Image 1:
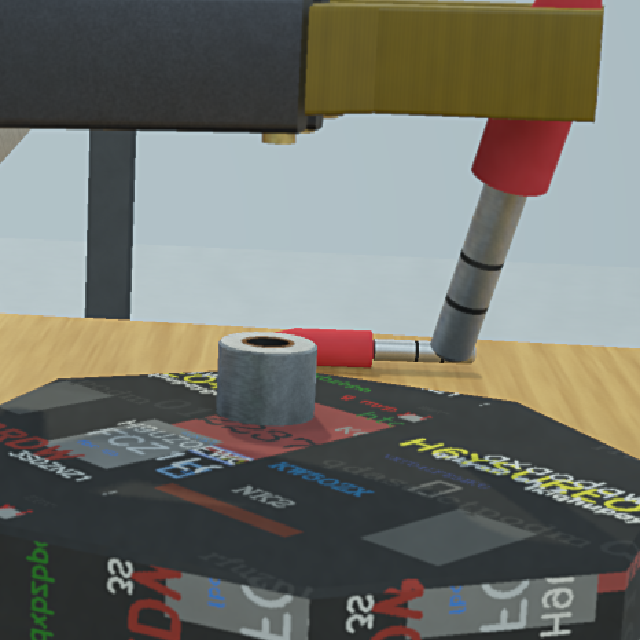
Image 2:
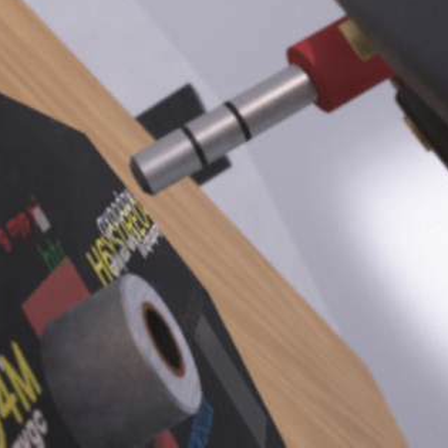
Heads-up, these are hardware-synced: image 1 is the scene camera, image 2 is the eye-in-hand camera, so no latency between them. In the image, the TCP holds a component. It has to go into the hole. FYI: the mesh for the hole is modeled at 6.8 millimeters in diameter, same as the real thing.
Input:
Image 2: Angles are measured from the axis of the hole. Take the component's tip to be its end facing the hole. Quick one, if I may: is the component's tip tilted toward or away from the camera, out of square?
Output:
Toward
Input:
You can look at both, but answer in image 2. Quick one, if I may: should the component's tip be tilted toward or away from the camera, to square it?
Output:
Away
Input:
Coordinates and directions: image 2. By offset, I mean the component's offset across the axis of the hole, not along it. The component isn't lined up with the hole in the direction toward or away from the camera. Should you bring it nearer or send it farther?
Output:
Nearer
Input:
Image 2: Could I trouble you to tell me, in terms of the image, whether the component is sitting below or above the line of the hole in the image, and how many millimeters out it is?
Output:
Above, 17 mm
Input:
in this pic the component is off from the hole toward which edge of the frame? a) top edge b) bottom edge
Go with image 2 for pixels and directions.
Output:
a
